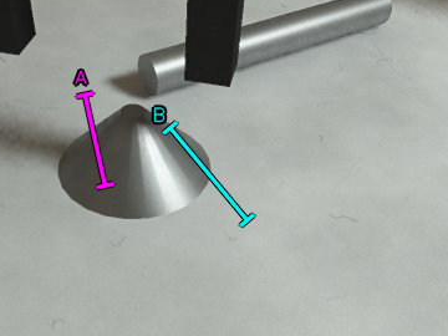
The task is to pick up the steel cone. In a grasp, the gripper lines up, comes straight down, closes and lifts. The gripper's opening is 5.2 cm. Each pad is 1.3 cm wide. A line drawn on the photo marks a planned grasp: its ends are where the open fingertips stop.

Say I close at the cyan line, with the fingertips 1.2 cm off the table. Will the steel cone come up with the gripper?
No
